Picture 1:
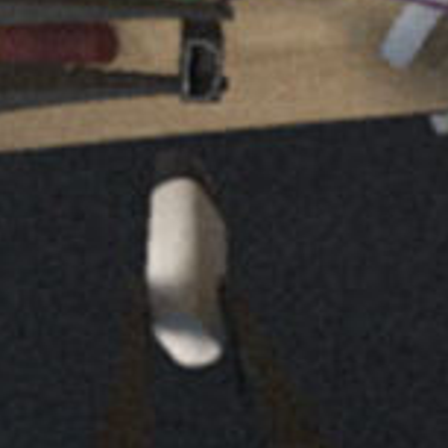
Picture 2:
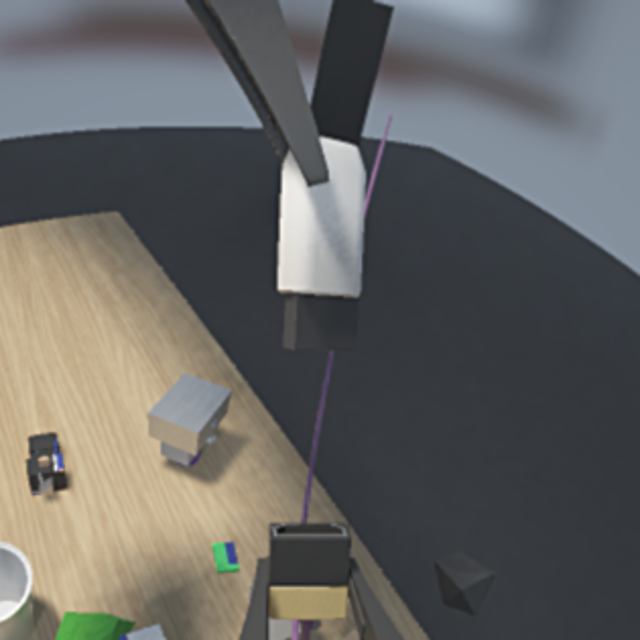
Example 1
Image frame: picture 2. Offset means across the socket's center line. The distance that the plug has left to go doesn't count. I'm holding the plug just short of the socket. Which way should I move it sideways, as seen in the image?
Left.

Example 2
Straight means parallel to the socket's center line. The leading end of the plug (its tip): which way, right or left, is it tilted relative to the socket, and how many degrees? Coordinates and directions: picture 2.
Left, 2°

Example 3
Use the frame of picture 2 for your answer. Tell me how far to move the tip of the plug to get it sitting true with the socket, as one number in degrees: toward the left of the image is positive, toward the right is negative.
-2°

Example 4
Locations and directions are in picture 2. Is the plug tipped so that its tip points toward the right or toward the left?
Its tip points toward the left.

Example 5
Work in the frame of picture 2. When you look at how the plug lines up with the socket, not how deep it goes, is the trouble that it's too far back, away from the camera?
No

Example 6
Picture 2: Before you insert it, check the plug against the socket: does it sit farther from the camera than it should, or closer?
Closer

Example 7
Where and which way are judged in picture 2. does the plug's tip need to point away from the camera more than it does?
no

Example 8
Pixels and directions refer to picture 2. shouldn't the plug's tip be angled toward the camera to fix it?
yes

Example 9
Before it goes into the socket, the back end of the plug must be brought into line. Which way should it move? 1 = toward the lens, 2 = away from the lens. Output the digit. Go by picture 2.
2
